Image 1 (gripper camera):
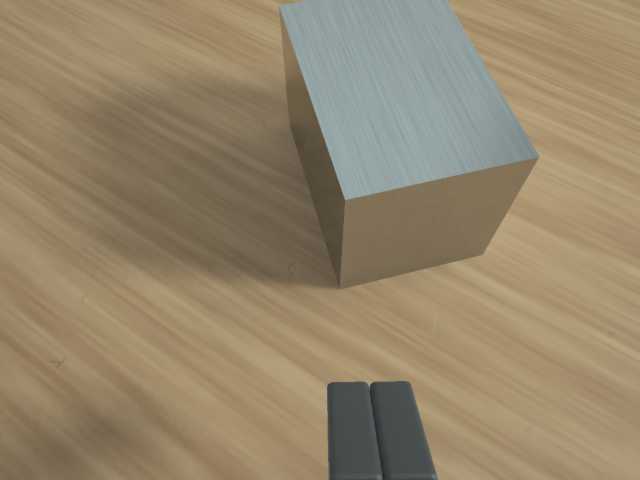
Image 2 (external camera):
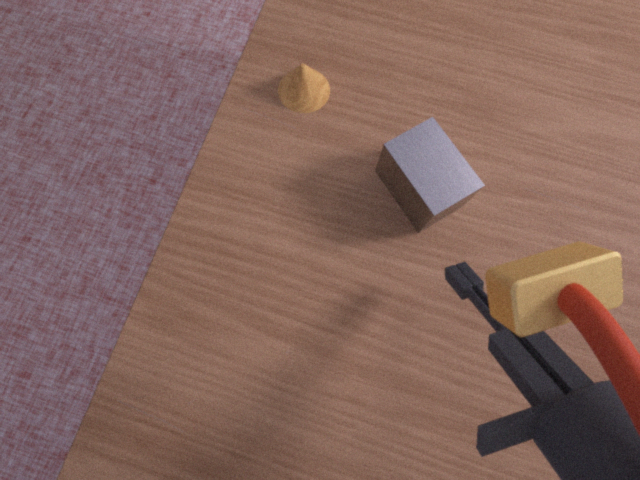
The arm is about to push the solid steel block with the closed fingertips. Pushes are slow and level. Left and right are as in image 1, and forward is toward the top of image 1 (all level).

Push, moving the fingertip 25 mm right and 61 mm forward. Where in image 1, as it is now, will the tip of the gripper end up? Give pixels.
[450, 177]

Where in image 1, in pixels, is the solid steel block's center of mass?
[386, 136]

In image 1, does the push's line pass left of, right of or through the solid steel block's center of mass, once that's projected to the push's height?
Right of it

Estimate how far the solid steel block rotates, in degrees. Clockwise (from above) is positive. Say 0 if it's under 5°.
-9

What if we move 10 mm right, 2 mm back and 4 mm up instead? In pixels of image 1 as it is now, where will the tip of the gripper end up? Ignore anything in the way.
[416, 412]

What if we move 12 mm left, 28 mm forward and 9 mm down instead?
[316, 301]
